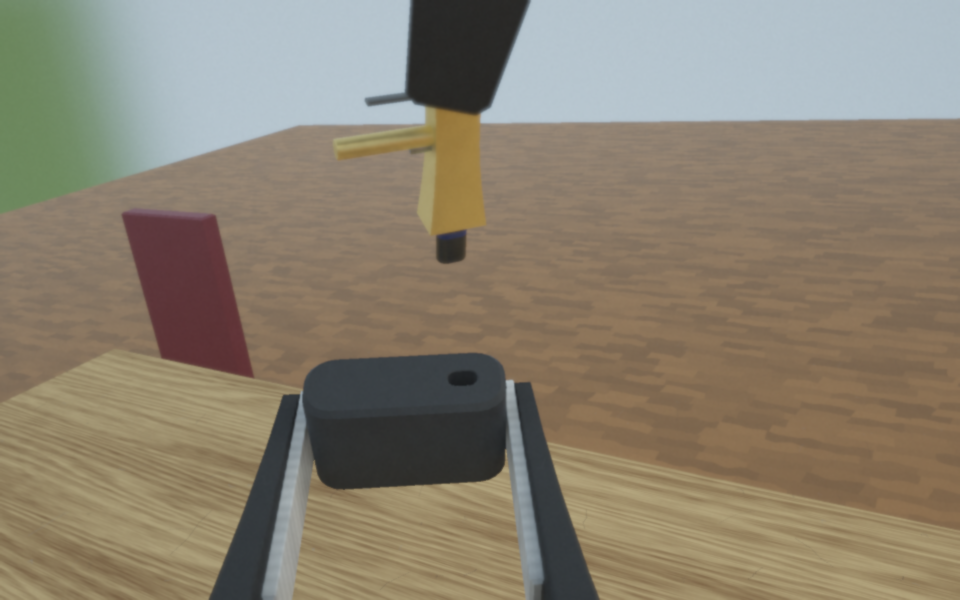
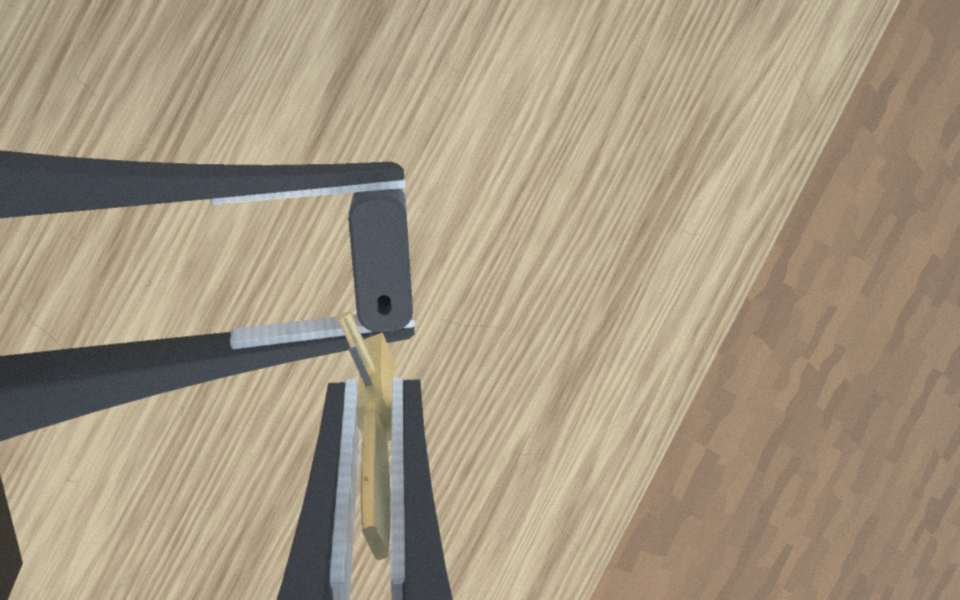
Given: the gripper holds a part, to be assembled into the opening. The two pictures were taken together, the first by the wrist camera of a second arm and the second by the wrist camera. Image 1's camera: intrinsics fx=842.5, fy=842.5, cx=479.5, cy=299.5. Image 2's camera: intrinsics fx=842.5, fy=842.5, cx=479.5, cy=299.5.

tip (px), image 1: (450, 257)
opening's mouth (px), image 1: (462, 377)
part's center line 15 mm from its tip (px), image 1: (452, 147)
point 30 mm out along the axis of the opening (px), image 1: (456, 195)
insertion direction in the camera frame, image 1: [0.01, 0.76, 0.65]
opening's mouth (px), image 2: (384, 305)
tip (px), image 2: (376, 341)
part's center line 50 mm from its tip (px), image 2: (375, 509)
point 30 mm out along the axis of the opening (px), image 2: (382, 364)
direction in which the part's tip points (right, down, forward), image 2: [-0.11, -0.36, 0.93]
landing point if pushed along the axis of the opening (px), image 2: (378, 301)
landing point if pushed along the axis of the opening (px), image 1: (455, 383)

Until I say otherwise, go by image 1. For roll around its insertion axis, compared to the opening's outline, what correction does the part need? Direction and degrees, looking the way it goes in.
Clockwise 18°

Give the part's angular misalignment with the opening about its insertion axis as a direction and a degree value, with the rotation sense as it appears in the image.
anticlockwise 18 deg

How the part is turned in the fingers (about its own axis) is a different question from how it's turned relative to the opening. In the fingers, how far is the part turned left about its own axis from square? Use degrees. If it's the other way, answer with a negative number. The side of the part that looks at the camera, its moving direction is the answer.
-19

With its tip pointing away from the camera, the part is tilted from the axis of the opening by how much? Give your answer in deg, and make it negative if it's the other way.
-1

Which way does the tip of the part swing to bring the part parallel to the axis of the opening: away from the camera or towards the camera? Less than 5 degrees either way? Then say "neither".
neither

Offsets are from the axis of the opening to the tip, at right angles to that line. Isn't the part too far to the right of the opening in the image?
No

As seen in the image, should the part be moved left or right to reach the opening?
Right

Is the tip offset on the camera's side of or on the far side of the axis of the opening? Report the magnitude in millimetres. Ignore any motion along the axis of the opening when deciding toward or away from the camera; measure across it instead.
camera's side, 1 mm

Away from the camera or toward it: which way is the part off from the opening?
toward
